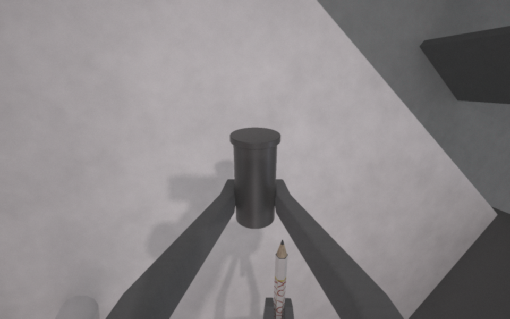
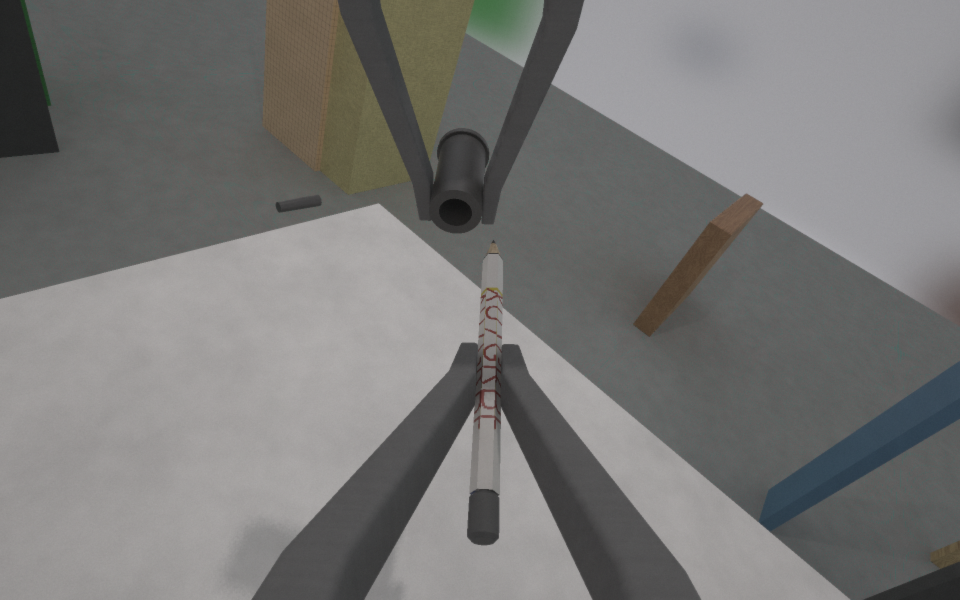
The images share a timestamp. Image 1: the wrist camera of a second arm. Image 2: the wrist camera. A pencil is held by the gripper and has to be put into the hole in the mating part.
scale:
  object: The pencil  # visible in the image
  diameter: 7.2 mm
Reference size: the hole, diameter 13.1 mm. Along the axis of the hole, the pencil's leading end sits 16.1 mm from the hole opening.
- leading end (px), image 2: (493, 240)
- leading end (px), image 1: (282, 240)
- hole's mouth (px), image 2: (455, 212)
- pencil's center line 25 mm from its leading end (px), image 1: (280, 272)
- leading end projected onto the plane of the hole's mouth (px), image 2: (494, 214)

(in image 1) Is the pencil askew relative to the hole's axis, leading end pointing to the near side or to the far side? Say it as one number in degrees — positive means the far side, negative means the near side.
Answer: 0
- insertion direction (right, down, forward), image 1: [0.00, -0.92, -0.40]
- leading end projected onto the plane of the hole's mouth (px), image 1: (283, 216)
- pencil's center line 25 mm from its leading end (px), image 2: (492, 288)
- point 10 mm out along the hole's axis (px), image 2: (453, 228)
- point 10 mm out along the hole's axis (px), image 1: (255, 231)
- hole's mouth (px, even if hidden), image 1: (255, 216)
